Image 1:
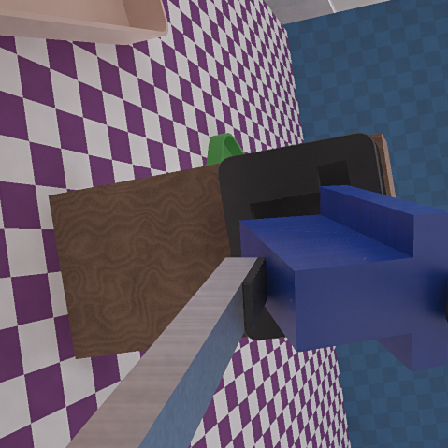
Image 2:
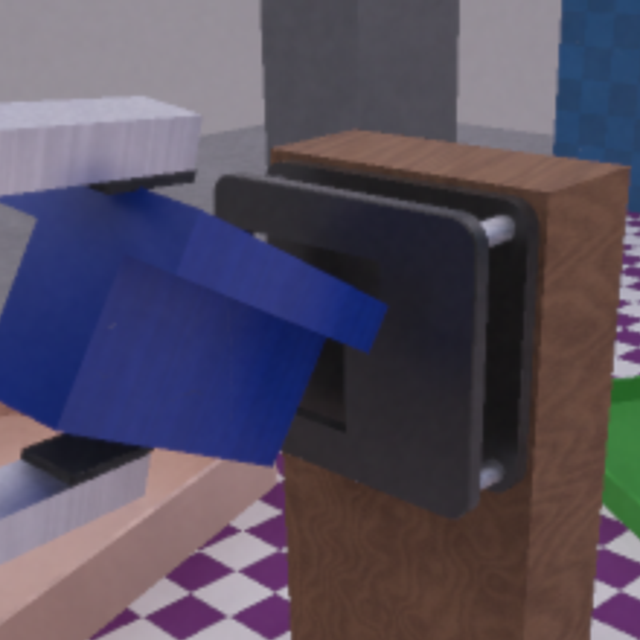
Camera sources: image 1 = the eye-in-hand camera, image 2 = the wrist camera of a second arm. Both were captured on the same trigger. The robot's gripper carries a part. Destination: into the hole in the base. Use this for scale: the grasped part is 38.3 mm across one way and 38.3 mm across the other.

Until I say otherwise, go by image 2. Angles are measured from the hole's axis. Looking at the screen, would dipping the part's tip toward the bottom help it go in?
No
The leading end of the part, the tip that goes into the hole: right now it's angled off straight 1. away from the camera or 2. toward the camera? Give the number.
1
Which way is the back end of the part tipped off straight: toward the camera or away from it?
The back end is tipped toward the camera.
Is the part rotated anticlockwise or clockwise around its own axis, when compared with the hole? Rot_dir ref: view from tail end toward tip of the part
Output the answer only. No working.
Clockwise
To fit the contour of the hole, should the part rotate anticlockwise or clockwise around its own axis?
Anticlockwise
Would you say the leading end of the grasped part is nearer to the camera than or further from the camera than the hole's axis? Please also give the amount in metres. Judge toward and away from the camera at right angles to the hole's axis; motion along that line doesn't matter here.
0.007 m nearer
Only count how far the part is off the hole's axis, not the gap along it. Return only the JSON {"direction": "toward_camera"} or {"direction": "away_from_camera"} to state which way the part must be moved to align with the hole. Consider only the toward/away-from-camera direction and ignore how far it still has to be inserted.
{"direction": "away_from_camera"}
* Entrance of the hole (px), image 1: [303, 221]
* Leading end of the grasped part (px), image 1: [296, 242]
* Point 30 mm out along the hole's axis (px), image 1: [281, 222]
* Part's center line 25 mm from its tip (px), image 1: [318, 258]
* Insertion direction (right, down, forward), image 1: [0.15, -0.03, 0.99]
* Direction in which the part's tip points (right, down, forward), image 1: [-0.37, -0.17, 0.91]
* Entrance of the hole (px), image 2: [309, 335]
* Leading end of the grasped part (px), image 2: [272, 363]
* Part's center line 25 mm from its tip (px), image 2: [207, 341]
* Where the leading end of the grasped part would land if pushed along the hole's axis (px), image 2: [334, 339]
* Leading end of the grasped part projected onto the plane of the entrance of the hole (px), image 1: [308, 239]
